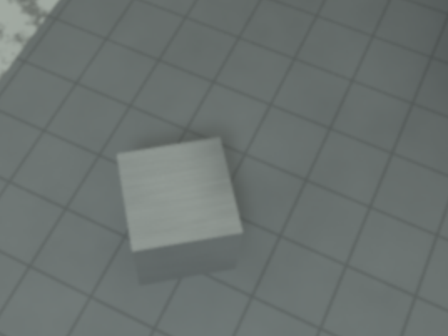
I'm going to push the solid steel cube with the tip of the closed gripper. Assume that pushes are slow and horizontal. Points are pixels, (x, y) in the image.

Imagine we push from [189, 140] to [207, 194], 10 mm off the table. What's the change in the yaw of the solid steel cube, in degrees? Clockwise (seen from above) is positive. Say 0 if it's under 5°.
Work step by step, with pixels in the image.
In the image, it goes mostly down.
The center of mass is at [178, 213]. Projected to the push's height, it's at [178, 225].
The push's line passes right of the center of mass.
Pushing down, right of the center of mass, turns it clockwise.
Answer: 17
